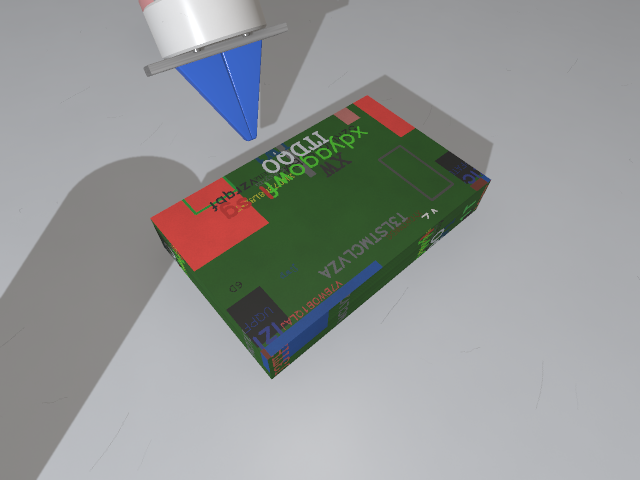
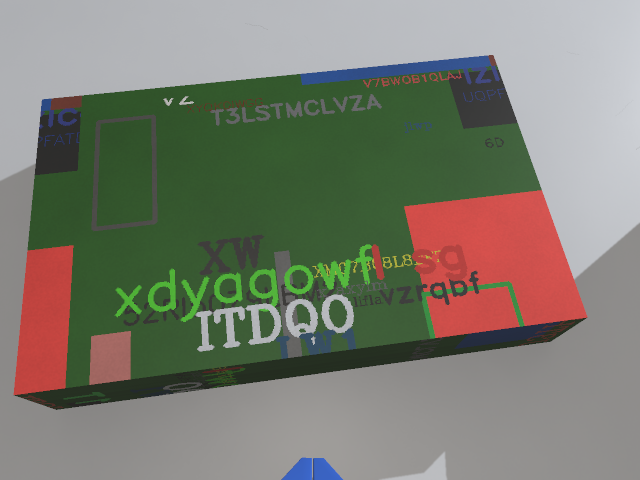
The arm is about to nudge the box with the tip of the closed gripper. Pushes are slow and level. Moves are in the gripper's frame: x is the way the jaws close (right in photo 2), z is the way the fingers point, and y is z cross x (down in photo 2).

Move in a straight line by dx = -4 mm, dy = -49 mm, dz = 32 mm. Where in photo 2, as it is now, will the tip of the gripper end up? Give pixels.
(302, 289)

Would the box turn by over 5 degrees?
No
